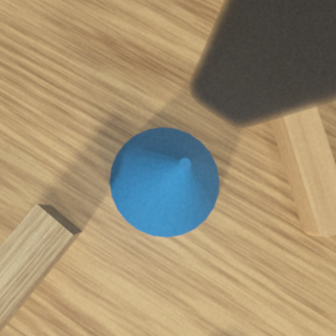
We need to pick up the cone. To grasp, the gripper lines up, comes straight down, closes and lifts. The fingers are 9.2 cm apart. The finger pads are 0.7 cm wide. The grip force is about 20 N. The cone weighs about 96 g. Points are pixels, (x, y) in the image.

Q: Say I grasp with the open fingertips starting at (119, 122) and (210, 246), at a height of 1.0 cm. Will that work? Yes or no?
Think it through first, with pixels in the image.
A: Way in: clear.
The fingers overlap it by 6.8 cm from their tips.
Width at the pads: 6.0 cm
Once gripped, the pads press on it about 20° from head-on.
Weight: about 96 g
Center of mass: (168, 177), 0.3 cm horizontally from the middle of where it's gripped
The pads can hold that.
Answer: Yes
